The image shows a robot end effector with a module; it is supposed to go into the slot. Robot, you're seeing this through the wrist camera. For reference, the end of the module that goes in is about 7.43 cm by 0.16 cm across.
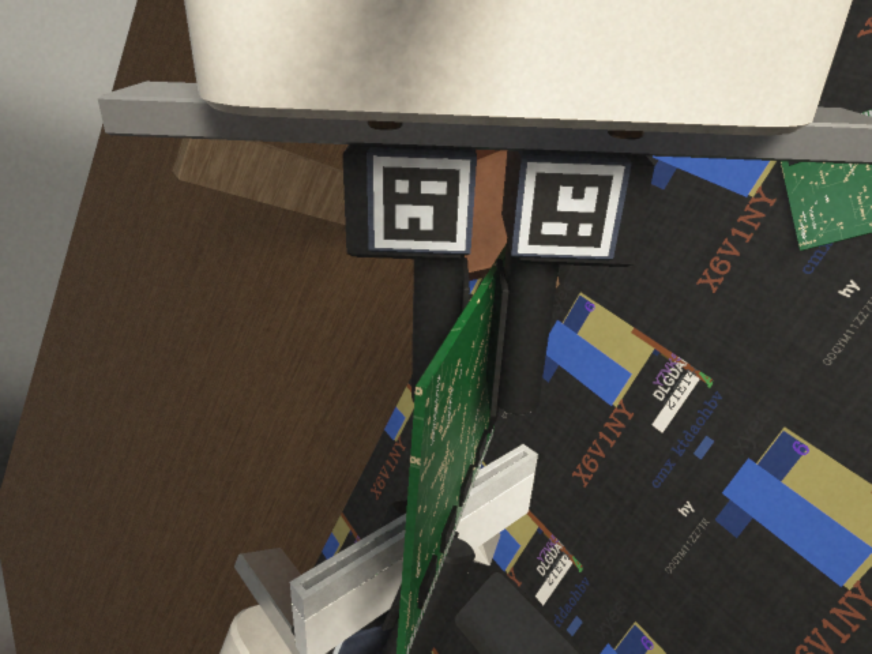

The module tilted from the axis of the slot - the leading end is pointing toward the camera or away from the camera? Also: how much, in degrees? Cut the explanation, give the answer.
Away, 1°
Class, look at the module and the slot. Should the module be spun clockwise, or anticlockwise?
clockwise
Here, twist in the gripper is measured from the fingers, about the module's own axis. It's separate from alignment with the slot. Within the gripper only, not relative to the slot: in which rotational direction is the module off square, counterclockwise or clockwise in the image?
Clockwise
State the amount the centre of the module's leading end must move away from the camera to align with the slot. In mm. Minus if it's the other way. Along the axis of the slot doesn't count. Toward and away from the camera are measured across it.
8.2
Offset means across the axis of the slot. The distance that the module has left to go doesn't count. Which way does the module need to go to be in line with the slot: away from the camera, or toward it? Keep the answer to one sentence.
It needs to go away from the camera.
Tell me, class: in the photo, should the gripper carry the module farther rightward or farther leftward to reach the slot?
It should carry it farther leftward.
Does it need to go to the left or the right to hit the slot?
left
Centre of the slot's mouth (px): (430, 509)
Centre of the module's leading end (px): (454, 525)
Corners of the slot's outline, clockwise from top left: (306, 580), (521, 451), (526, 455), (310, 586)
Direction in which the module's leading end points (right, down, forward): [-0.08, 0.86, 0.50]
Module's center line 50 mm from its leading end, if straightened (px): (470, 350)
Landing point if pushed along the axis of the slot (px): (453, 536)
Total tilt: 2°
